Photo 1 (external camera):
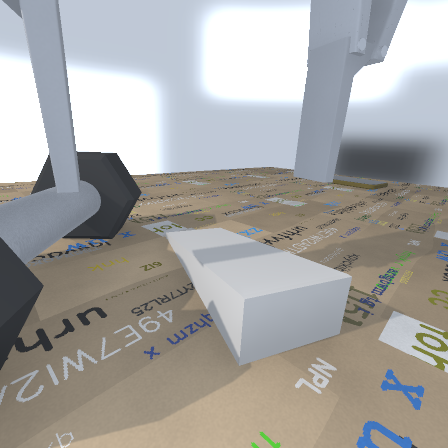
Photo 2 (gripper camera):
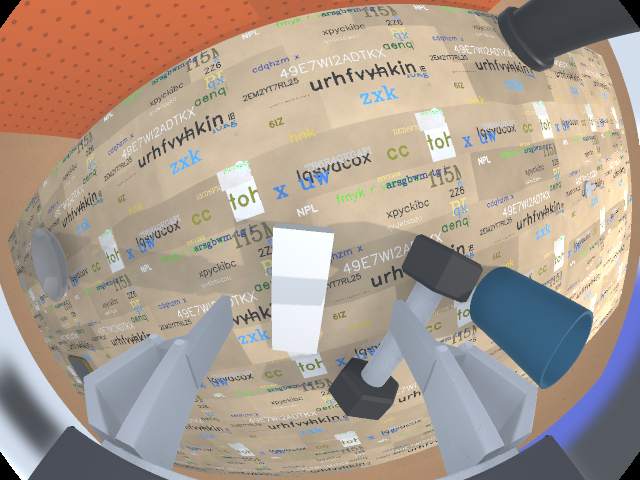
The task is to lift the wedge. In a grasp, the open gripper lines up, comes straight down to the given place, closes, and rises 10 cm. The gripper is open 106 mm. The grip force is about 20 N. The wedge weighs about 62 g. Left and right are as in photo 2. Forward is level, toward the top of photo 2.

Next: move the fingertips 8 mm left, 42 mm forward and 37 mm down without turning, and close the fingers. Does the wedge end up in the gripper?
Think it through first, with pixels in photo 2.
Open fingertips: (231, 237) and (371, 241)
Their height above the table: 13 mm
Way in: clear.
The fingers overlap it by 11 mm from their tips.
Width at the pads: 42 mm
Once gripped, the pads press on it head-on.
Weight: about 62 g
Center of mass: (299, 282), 37 mm horizontally from the middle of where it's gripped
The pads can hold that.
Answer: Yes

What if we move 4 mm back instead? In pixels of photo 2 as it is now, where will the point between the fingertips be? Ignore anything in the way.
(311, 321)

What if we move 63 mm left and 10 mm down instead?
(224, 305)

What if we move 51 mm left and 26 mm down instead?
(245, 297)

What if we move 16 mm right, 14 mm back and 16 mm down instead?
(333, 320)
